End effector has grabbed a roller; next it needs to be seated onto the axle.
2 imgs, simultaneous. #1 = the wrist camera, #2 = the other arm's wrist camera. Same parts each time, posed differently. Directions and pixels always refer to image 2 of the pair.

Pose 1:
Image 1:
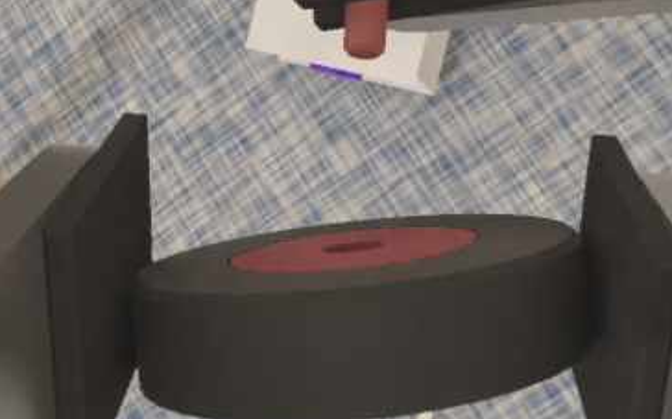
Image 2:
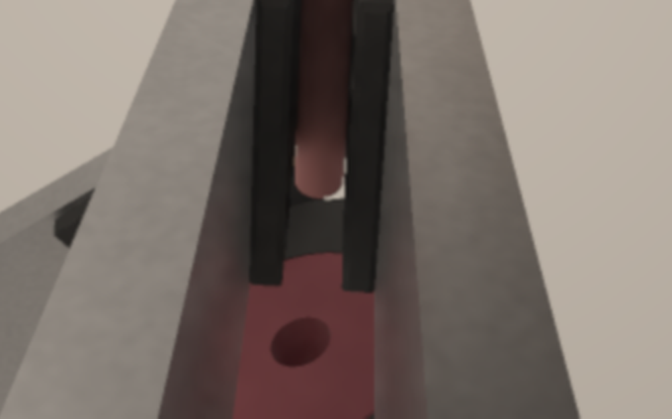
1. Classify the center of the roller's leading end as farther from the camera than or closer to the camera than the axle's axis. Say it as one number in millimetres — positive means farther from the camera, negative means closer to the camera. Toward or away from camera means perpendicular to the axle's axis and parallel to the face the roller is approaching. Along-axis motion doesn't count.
-1
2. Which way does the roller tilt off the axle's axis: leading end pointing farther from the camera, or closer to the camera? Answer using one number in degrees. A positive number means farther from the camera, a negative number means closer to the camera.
7
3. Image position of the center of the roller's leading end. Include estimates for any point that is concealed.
[300, 341]

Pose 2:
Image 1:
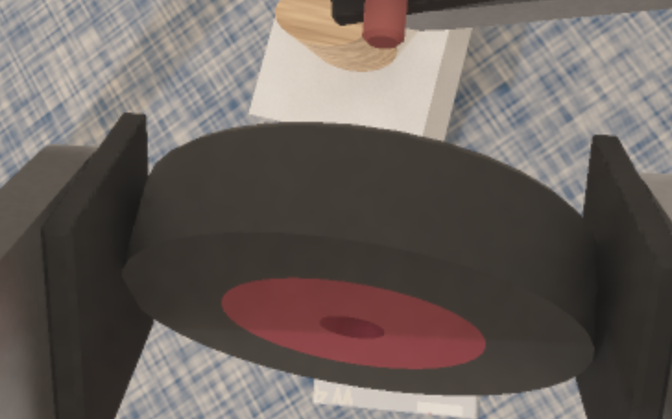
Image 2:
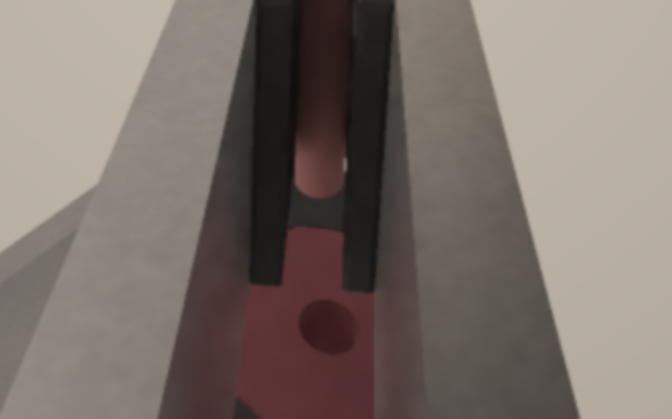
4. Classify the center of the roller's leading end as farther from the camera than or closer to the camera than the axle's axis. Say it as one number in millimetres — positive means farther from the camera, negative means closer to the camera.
0
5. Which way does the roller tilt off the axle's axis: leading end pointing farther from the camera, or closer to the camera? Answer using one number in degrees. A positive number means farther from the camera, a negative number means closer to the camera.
-2
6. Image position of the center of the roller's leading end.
[328, 326]

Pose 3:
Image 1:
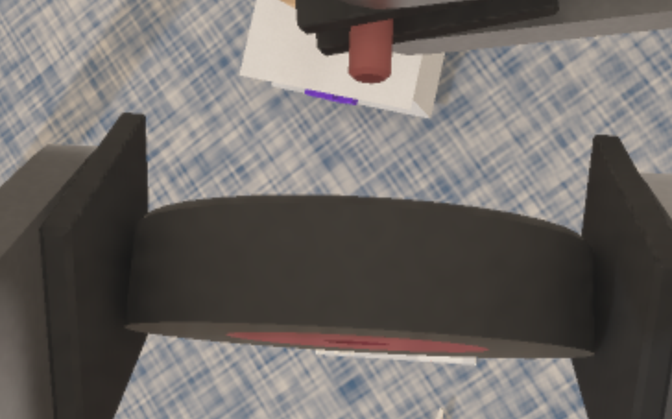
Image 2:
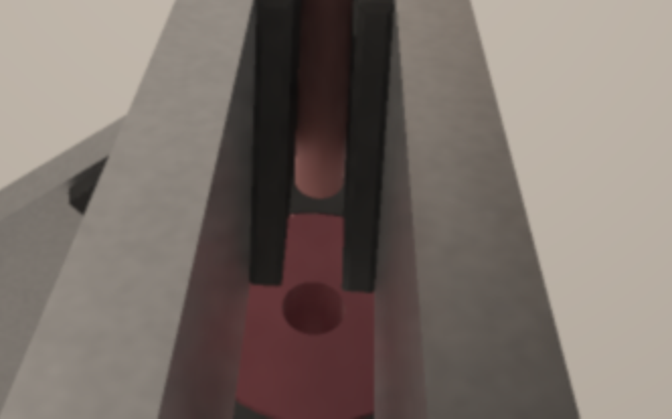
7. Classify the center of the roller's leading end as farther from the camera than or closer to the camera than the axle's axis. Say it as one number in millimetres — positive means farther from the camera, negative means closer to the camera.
0
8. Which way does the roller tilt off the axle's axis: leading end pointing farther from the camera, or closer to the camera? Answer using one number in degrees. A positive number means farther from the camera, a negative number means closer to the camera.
0
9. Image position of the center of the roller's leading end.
[313, 307]
